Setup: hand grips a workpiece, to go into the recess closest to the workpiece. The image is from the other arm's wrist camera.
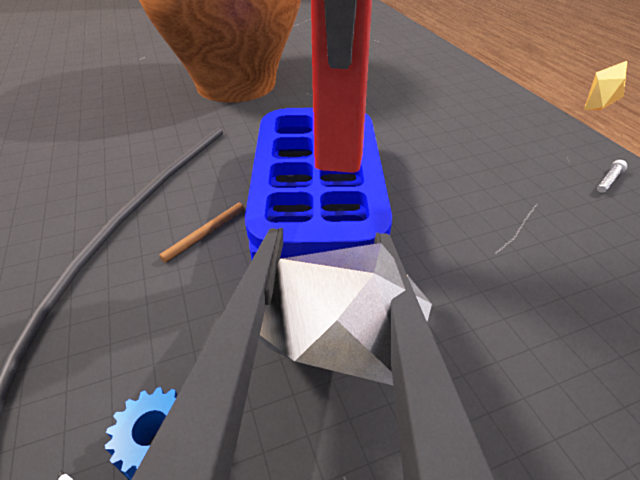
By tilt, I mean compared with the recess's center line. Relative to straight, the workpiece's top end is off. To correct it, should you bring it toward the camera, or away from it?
toward
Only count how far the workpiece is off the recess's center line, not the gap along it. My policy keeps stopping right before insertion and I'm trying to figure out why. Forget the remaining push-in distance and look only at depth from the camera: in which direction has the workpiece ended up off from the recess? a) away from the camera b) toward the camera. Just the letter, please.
b
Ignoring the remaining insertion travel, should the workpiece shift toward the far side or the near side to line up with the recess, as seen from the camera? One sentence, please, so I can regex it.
It should shift toward the far side.
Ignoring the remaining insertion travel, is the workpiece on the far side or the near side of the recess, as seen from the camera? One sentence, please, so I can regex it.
It is on the near side.
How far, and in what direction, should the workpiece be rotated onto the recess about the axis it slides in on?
11 degrees counterclockwise
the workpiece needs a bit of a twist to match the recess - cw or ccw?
ccw
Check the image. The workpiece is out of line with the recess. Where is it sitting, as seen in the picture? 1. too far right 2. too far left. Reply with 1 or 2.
2
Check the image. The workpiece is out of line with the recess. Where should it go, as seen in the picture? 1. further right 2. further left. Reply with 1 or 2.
1
